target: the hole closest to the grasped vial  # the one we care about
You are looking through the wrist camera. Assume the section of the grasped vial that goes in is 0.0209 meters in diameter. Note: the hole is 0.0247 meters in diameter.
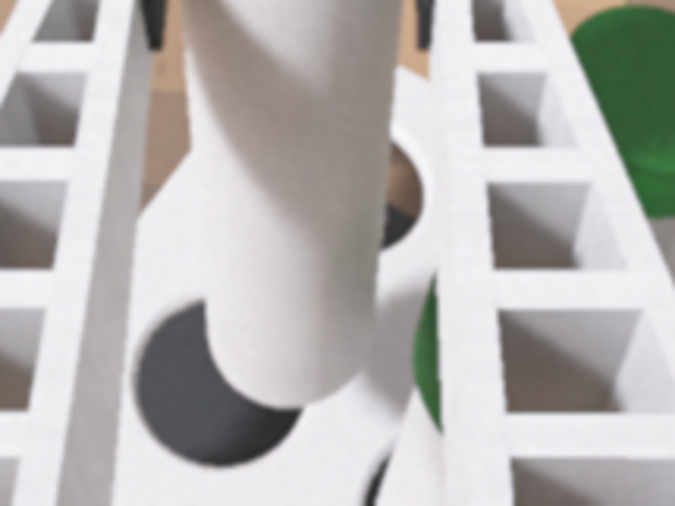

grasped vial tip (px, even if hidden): (291, 326)
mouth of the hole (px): (224, 374)
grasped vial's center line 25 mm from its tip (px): (292, 228)
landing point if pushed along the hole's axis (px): (275, 411)
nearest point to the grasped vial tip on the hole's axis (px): (235, 287)
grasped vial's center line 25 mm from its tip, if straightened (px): (311, 224)
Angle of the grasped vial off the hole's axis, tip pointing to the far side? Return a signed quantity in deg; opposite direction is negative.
+2
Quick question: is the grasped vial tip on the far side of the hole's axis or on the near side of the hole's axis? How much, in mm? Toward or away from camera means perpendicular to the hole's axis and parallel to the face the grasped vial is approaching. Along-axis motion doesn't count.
near side, 4.0 mm
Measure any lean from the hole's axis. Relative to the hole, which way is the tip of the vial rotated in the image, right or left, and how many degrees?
Right, 5 degrees
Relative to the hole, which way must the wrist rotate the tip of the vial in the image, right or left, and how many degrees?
Left, 5 degrees
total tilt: 5 degrees
